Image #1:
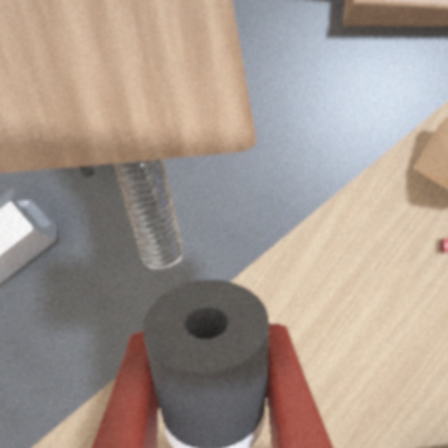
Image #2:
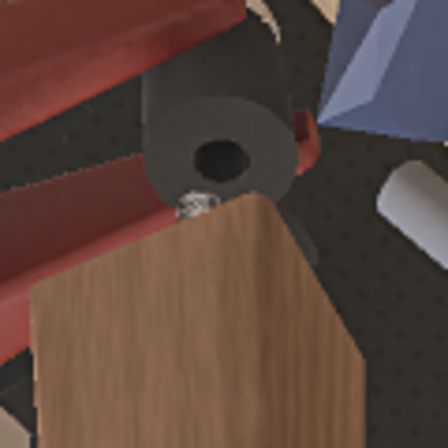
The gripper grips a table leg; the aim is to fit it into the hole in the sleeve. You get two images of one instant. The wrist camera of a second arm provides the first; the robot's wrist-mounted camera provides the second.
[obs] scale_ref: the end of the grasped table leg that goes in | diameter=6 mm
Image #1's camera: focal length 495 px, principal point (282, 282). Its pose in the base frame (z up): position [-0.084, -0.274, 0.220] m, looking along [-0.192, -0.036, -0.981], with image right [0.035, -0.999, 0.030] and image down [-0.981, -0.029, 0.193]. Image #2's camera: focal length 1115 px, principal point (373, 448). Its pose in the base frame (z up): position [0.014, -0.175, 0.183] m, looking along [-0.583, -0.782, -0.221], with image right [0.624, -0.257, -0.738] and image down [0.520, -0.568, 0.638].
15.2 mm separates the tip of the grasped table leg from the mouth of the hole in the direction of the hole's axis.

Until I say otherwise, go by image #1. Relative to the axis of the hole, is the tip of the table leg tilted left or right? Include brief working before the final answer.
Tip at (162, 256)
20 mm back along its center line: (128, 123)
If it were straight, that would be at (142, 123)
The difference has a component of 13.5 px left
At about 9.01 px/mm, that's 13.5 / 9.01 = 1.5 mm
Its tail end leans asin(1.5 / 20) = 4° that way, so its tip points right
Answer: right

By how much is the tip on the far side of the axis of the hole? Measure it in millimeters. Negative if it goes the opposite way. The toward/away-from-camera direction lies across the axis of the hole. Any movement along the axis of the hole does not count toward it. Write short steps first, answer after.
Image #1: tip at (162, 256), hole at (207, 321)
Image #2: tip at (201, 210), hole at (221, 162)
Let g be the gap along the axis, d the offset away from image #1's camera, and s the offset to the right in image #1
s ≈ -5.4 mm
In image #1 it looks 9.8 mm out along the axis: 0.68 g + 0.74 d + 0.04 s = 9.8
In image #2 it looks 5.5 mm out along the axis: 0.6 g - 0.39 d + 0.7 s = 5.5
Solving: g = 15.2 mm, d = -0.4 mm
Answer: -0.4
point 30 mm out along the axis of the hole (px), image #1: (193, 158)
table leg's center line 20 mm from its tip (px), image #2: (204, 316)
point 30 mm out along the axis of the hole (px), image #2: (236, 320)
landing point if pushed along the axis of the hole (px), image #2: (196, 135)
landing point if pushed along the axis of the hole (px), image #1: (173, 327)
